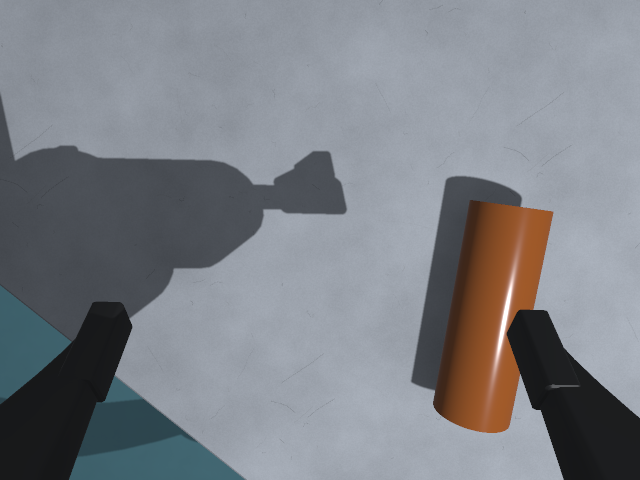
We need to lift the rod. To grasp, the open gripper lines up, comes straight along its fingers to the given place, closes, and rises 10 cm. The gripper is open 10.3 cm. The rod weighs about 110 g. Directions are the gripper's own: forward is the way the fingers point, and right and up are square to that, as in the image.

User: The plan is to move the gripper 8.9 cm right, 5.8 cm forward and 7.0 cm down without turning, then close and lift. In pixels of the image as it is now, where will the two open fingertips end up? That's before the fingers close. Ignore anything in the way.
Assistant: (398, 313) and (617, 317)

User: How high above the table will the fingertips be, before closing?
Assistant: 3.6 cm

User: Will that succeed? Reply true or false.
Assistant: false

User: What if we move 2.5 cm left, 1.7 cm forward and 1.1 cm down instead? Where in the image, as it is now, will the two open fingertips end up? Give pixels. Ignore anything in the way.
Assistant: (73, 292) and (404, 298)

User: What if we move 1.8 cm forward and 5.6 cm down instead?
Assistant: (181, 368) and (452, 373)

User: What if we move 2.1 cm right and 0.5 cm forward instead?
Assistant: (211, 300) and (580, 307)

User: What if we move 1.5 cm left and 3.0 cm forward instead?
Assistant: (109, 238) and (434, 245)
